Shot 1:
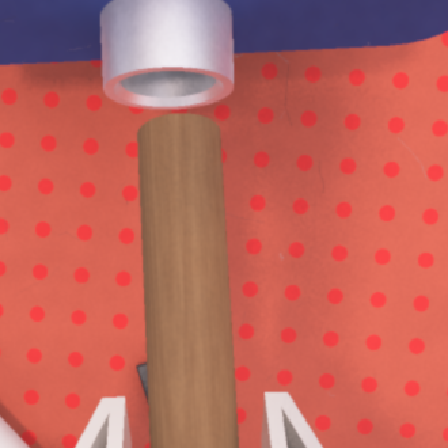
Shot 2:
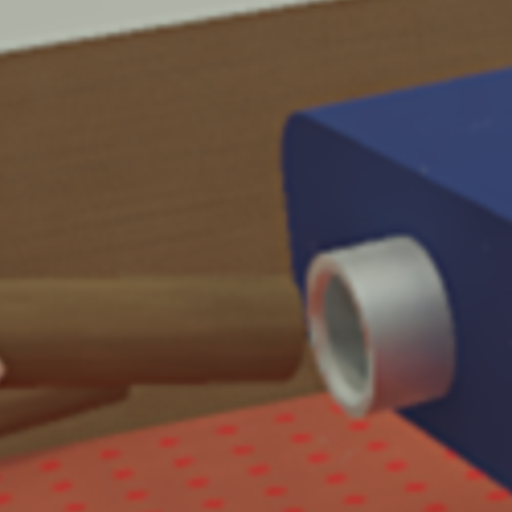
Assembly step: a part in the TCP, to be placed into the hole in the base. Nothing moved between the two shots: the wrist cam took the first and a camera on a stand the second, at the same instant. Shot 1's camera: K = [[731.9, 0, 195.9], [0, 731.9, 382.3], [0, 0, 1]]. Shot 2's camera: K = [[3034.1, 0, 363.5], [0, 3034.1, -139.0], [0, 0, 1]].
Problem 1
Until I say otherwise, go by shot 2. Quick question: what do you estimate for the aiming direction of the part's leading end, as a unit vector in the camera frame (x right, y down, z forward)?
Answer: [0.90, 0.05, 0.44]
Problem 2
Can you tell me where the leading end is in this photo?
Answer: (284, 329)
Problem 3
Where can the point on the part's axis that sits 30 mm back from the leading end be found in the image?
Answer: (81, 332)
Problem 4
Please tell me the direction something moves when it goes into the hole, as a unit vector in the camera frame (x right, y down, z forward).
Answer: [0.91, -0.16, 0.38]
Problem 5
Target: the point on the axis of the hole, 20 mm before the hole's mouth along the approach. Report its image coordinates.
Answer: (207, 367)
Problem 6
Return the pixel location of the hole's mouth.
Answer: (339, 336)
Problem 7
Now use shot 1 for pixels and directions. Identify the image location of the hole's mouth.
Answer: (168, 89)
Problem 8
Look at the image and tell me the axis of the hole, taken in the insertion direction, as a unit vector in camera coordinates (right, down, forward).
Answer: [-0.03, -1.00, -0.07]
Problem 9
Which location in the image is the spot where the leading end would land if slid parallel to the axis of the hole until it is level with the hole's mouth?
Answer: (177, 82)
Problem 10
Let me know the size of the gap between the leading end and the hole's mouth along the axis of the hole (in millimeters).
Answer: 8.8 mm
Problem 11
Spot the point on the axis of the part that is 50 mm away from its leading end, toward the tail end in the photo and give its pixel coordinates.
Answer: (193, 420)
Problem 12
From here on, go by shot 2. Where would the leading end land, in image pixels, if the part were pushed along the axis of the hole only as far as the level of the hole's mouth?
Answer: (341, 315)
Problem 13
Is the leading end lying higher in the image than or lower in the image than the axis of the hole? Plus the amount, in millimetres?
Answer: higher, 2.7 mm
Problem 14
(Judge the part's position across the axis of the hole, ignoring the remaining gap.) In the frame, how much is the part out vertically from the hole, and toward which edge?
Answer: 2.7 mm, toward the top edge
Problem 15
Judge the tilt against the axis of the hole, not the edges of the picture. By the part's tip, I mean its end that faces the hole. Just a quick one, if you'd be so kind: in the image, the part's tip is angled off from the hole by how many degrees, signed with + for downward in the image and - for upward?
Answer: +11°
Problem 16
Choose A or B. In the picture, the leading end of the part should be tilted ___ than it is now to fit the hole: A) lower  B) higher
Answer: B
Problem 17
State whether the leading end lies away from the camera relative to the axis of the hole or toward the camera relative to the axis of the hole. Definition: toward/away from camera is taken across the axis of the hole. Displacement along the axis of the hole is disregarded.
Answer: toward
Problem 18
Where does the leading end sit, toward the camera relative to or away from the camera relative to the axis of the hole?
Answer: toward
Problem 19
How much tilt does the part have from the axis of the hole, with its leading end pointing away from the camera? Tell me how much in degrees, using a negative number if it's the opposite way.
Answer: +6
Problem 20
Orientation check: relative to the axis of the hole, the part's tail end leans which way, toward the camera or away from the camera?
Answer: toward
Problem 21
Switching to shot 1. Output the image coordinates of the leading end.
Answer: (178, 134)
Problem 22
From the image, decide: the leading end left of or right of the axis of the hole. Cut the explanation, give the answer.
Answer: right
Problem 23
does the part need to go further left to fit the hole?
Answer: yes
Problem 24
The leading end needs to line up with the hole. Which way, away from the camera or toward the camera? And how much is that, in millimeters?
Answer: away, 3.6 mm
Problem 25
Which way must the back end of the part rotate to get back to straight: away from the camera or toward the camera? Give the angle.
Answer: Away from the camera, 13°
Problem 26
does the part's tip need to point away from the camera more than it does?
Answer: no
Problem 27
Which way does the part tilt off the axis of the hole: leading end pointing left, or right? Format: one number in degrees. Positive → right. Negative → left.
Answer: -1
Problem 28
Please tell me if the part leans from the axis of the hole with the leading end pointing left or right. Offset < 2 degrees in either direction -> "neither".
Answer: neither
